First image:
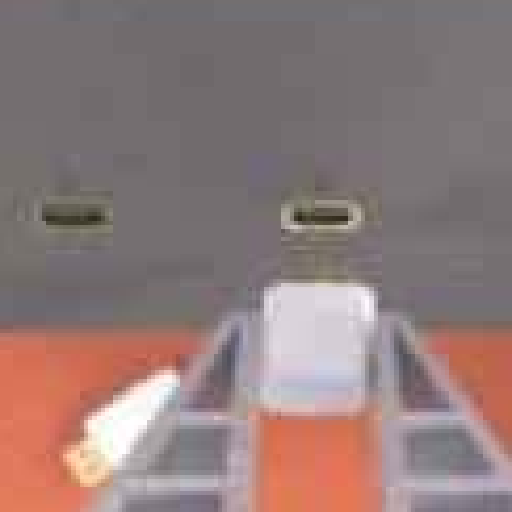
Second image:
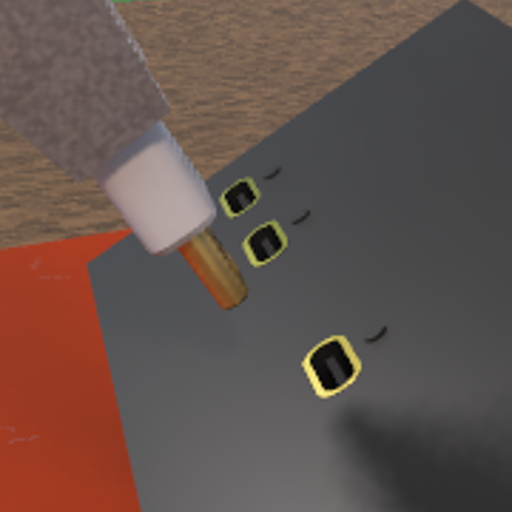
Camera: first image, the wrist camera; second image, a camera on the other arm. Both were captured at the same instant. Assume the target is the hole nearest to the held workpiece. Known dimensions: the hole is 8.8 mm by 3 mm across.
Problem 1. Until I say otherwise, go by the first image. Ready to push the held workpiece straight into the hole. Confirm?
No. Tilt the held workpiece's back end 2° to the right, pivoting on its tip. Move the held workpiece 2.8 mm nearer to the camera. Then push it straight in.
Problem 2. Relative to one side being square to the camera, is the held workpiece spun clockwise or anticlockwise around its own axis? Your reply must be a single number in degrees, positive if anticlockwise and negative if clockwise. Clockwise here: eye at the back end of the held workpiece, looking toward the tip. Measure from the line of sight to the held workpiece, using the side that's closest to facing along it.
3
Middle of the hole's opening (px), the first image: x=321, y=216
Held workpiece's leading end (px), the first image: x=321, y=273
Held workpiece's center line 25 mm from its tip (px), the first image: x=313, y=385
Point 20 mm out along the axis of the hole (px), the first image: x=321, y=296
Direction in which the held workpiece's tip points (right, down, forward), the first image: [0.04, -0.53, 0.85]
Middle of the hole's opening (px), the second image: x=331, y=365
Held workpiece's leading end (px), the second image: x=231, y=290
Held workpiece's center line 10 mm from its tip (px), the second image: x=157, y=187
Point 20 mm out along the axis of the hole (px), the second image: x=188, y=168
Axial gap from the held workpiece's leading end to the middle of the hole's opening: 10.1 mm
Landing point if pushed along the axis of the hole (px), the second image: x=303, y=385
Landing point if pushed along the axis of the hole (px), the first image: x=321, y=234
